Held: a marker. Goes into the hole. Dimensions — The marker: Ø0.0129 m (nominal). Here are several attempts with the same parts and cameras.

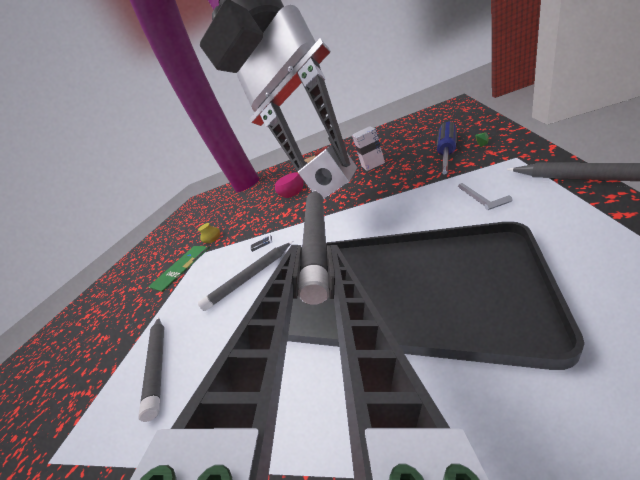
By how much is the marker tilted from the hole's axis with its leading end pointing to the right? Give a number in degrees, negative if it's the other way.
-17
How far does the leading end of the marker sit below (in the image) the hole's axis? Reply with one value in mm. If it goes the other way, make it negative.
3
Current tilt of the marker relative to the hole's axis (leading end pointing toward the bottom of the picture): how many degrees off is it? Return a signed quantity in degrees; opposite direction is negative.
2

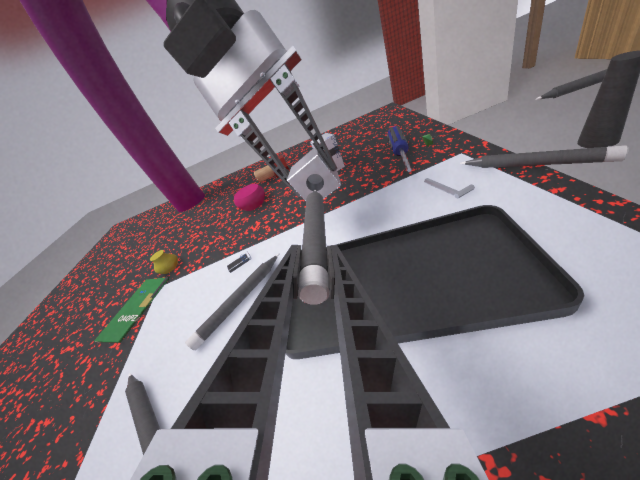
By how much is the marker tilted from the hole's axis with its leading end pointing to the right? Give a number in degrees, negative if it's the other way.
0
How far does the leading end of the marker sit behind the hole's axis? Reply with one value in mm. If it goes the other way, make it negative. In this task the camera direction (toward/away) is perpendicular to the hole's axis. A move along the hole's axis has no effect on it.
0
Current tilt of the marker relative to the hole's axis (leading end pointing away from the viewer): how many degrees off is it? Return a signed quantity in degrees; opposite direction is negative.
0
